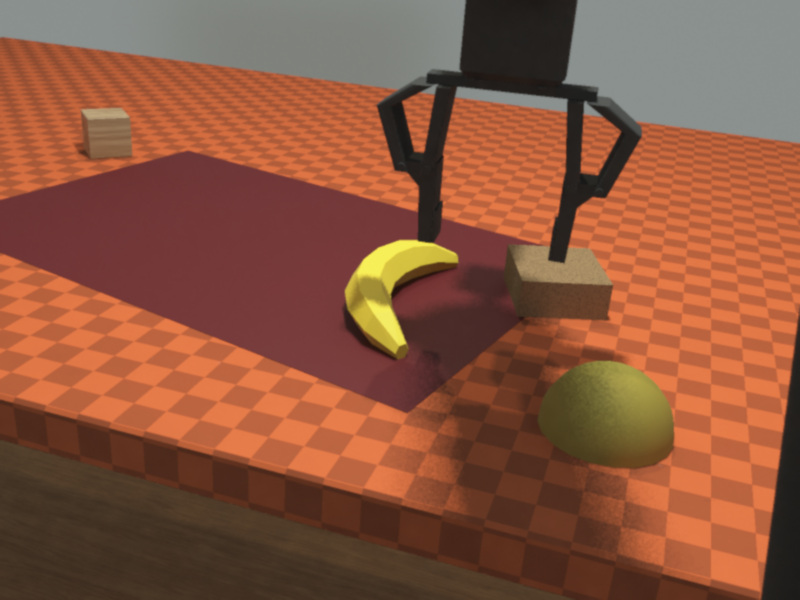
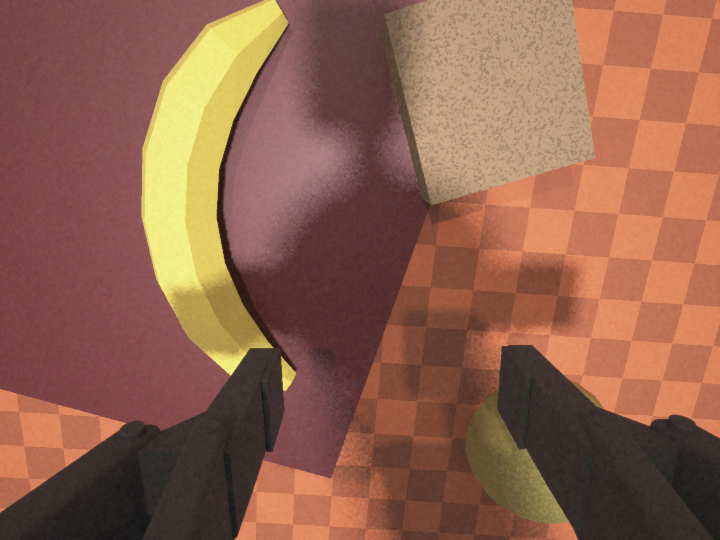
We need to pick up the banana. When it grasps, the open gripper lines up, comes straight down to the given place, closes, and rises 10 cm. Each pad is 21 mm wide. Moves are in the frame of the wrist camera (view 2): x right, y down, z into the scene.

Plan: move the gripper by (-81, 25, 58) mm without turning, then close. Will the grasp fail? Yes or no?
Yes

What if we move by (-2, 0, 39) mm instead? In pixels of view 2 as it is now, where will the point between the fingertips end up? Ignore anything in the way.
(377, 354)

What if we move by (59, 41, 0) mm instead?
(582, 513)
